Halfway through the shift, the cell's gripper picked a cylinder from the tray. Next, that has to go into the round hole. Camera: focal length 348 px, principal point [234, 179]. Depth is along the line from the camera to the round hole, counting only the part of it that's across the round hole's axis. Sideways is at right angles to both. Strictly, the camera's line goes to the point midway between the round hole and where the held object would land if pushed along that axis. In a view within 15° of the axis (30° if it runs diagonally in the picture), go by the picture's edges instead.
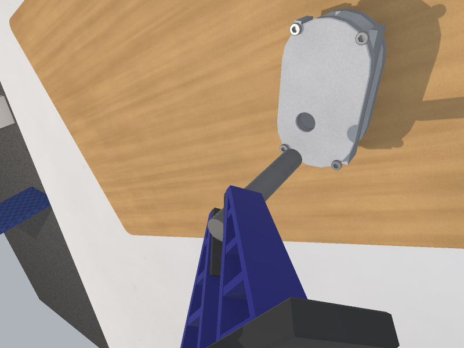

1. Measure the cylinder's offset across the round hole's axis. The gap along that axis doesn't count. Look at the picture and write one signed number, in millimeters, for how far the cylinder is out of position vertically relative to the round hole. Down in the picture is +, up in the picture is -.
+7.5 mm
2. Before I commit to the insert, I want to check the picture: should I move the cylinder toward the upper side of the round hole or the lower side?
Move it toward the upper side in the picture.
